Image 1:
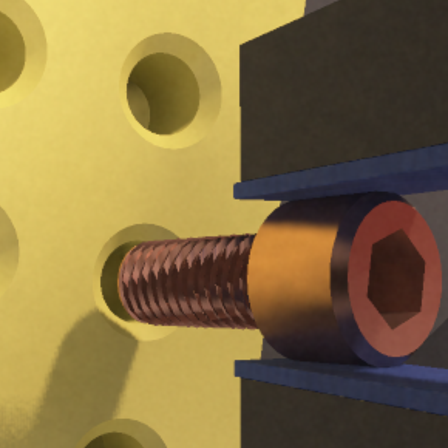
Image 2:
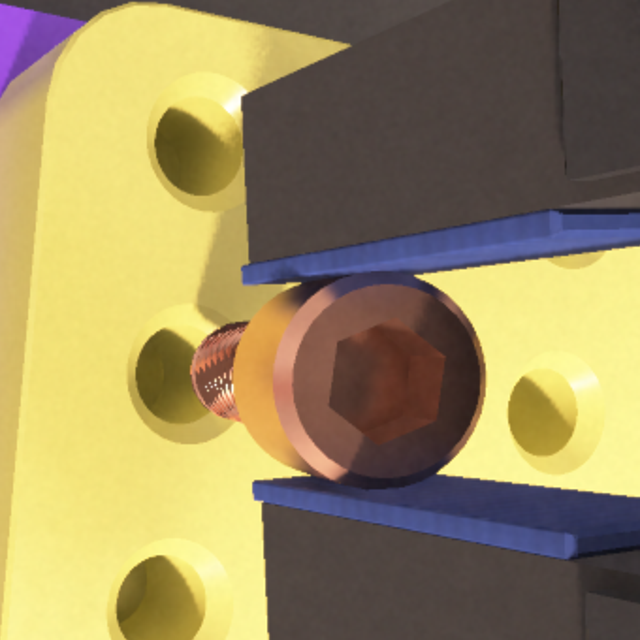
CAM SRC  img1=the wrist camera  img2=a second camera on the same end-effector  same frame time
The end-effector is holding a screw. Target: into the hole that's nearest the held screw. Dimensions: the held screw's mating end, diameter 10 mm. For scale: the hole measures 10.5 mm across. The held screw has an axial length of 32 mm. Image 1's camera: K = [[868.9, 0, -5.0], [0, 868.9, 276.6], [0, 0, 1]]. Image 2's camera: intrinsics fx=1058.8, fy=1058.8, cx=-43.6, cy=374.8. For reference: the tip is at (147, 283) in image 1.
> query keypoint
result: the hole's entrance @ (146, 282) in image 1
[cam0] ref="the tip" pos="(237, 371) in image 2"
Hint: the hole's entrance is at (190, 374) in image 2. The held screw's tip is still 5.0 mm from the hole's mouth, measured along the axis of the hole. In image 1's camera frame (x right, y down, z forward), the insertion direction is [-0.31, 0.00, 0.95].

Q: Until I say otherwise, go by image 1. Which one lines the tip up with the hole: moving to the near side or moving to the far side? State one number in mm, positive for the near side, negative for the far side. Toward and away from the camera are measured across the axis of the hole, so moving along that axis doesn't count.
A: -2.4
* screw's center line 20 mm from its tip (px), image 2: (318, 376)

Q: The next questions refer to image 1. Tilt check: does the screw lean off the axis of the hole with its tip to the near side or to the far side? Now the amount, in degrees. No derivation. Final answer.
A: near side, 14°

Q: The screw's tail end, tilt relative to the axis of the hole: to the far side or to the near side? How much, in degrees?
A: far side, 14°
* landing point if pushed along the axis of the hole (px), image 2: (211, 371)
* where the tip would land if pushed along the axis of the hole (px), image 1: (128, 283)
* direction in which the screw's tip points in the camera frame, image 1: [-0.53, 0.02, 0.85]
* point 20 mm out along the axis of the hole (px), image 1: (239, 282)

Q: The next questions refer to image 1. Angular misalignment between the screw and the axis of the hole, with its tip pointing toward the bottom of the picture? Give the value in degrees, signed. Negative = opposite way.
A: 1

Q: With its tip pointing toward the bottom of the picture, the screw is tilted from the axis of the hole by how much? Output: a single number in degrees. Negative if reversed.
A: 1
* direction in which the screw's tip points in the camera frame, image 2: [-0.06, -0.02, 1.00]
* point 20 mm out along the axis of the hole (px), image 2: (309, 373)
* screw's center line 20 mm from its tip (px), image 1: (286, 280)

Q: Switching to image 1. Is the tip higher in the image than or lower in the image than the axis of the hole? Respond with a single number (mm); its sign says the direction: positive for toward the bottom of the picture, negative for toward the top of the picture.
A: 0.1
